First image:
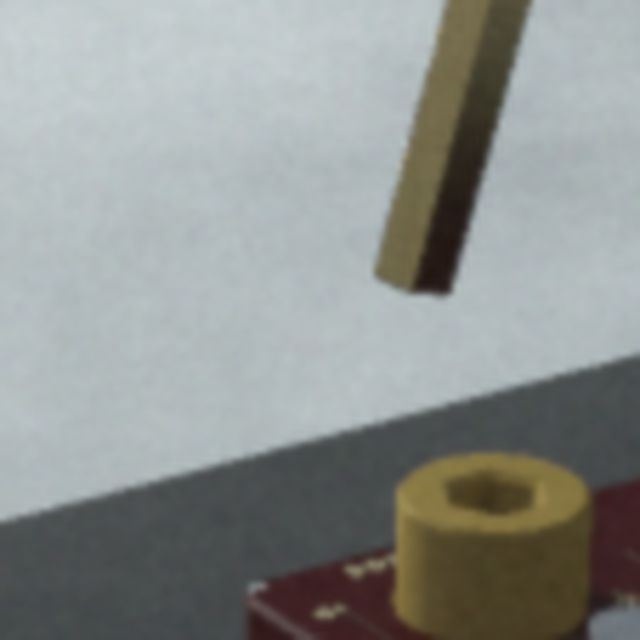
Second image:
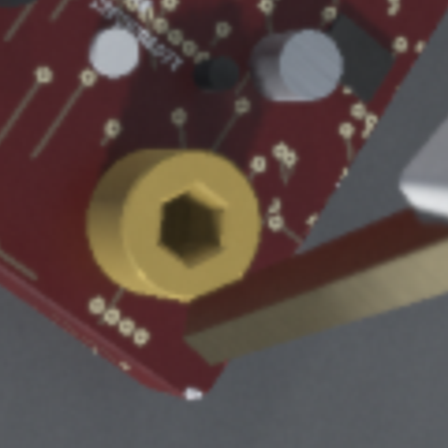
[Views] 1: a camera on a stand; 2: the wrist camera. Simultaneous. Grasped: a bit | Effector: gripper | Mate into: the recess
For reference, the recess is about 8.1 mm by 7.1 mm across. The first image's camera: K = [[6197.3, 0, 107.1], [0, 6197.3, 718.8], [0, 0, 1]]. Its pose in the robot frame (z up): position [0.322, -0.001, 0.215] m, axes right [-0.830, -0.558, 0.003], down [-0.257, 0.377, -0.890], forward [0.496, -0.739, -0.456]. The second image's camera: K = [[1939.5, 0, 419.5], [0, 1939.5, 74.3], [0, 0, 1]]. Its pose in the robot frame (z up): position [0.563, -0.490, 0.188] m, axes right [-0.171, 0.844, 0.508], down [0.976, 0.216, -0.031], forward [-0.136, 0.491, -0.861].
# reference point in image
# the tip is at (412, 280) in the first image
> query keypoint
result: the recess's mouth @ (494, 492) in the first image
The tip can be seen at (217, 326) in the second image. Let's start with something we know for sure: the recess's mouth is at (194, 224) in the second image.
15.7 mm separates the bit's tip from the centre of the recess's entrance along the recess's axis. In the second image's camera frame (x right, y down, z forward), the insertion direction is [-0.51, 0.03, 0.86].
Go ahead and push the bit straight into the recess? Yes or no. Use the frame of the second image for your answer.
No. Swing the bit's rear end 10° toward the bottom of the picture and 8° to the far side, pivoting on its tip. Twist it 9° counterclockwise, as seen from its rear end. Shift the bit 9.9 mm toward the top of the picture and 2.9 mm to the far side. Then guide it straight in.
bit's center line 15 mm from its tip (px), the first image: (457, 114)
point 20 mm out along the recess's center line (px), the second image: (277, 232)
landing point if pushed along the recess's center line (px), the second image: (154, 314)
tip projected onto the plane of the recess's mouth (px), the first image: (407, 453)

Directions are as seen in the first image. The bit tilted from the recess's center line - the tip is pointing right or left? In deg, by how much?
13° left

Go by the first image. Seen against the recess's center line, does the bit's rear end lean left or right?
right
